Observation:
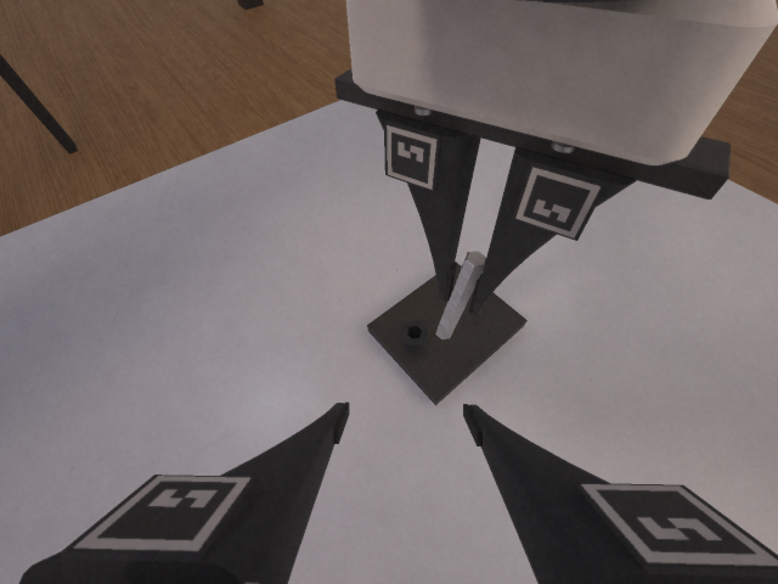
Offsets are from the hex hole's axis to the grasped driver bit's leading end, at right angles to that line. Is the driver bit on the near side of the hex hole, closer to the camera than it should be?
Yes

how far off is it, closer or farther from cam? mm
closer, 11 mm

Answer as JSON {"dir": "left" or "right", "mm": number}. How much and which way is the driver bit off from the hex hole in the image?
{"dir": "right", "mm": 15}

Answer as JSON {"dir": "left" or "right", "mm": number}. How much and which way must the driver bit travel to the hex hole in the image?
{"dir": "left", "mm": 15}

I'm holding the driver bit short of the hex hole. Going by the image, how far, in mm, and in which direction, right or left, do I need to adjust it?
15 mm, left

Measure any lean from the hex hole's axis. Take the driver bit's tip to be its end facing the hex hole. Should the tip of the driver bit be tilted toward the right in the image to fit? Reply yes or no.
yes
